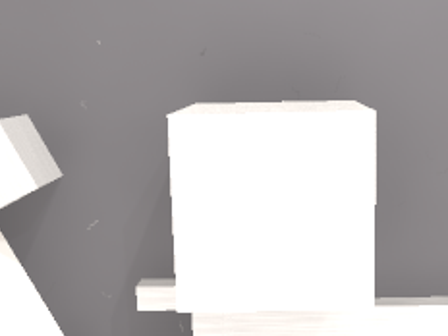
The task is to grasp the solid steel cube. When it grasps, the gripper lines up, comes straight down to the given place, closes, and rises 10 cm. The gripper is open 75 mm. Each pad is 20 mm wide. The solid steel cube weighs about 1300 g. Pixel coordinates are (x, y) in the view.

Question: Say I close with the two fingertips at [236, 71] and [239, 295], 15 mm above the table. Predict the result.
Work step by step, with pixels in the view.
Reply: Way in: clear.
The fingers overlap it by 40 mm from their tips.
Width at the pads: 54 mm
Once gripped, the pads press on it head-on.
Weight: about 1300 g
Center of mass: [275, 195], 12 mm horizontally from the middle of where it's gripped
The pads can hold that.
Answer: It's held firmly, and lifts cleanly.
